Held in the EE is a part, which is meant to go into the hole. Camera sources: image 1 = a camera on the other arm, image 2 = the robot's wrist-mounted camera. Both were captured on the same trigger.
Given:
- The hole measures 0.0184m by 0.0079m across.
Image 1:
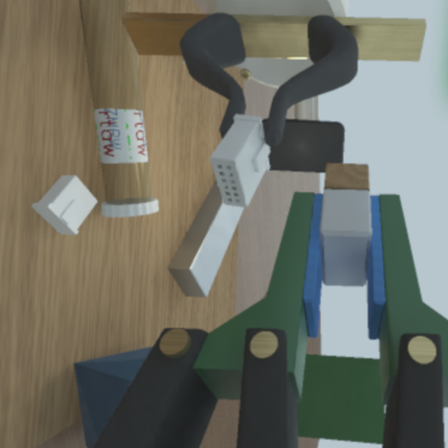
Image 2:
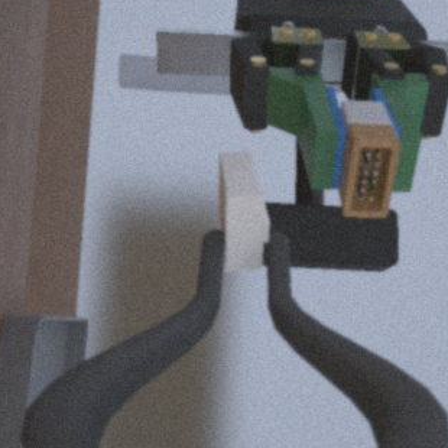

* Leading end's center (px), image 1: [229, 184]
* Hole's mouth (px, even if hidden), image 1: [346, 193]
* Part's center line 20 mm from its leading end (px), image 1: [253, 143]
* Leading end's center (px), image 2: [234, 183]
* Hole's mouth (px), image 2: [371, 180]
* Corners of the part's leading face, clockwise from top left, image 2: [218, 151], [250, 150], [248, 213], [218, 215]
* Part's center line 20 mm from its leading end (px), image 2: [244, 232]
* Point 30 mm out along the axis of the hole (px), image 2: [396, 258]
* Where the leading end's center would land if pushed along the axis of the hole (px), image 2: [234, 182]
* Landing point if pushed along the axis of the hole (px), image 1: [228, 186]
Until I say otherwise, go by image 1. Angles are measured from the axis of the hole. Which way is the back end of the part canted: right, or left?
It's canted right.
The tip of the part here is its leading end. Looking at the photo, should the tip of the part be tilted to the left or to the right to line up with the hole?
To the right.
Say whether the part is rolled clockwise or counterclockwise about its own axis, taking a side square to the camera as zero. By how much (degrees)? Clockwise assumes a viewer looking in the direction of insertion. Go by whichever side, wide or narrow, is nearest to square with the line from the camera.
Clockwise, 33°
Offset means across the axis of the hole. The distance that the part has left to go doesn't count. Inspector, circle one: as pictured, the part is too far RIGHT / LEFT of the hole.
Left
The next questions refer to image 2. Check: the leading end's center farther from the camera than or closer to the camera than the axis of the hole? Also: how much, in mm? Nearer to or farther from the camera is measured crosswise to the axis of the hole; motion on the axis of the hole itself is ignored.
Closer, 4.5 mm
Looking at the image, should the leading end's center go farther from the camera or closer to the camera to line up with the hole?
Farther
